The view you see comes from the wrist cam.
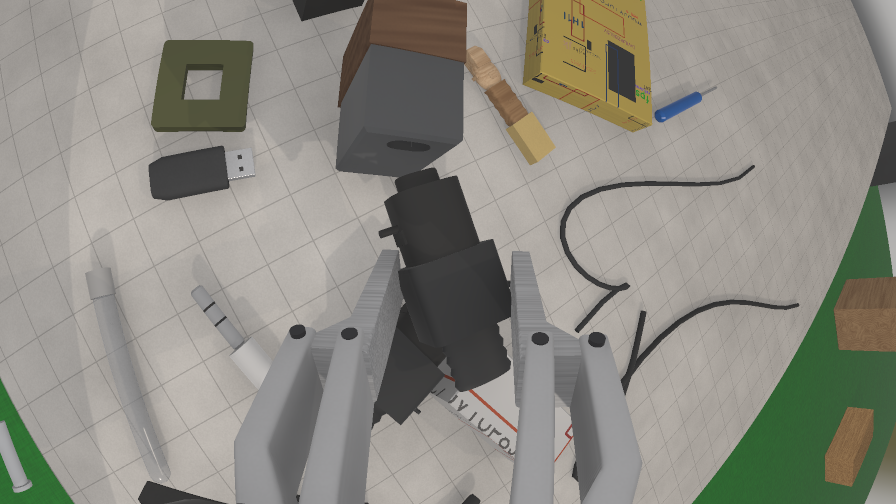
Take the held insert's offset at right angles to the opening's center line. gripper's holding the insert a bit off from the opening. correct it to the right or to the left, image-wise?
to the left
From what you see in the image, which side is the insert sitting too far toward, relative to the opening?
The right
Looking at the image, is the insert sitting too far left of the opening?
No
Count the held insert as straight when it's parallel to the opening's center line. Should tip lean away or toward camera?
away
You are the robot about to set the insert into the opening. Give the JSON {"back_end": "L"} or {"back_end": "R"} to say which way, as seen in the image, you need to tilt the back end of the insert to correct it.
{"back_end": "L"}
